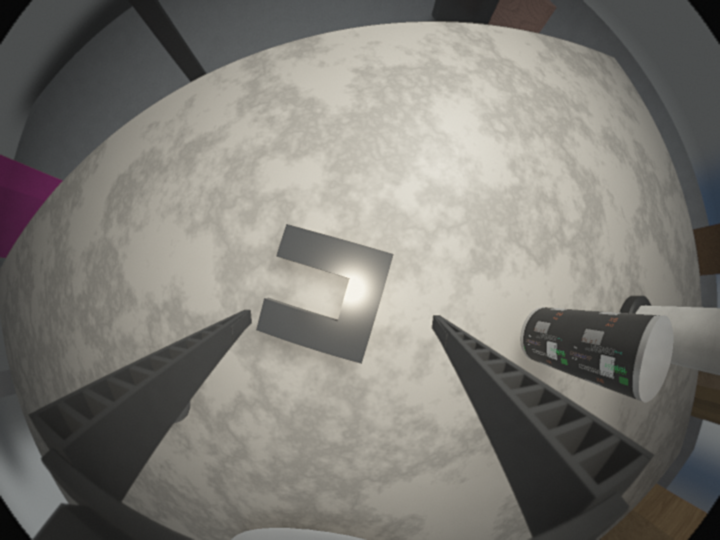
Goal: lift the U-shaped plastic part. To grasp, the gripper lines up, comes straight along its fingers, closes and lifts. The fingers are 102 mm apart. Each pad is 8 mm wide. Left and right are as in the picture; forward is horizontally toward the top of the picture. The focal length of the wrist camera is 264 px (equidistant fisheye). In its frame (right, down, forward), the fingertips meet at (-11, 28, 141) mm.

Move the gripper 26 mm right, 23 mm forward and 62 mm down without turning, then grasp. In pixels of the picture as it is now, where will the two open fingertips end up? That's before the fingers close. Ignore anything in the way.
(313, 279) and (441, 281)

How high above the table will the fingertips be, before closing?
7 mm

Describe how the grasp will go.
It's held firmly, and lifts cleanly.
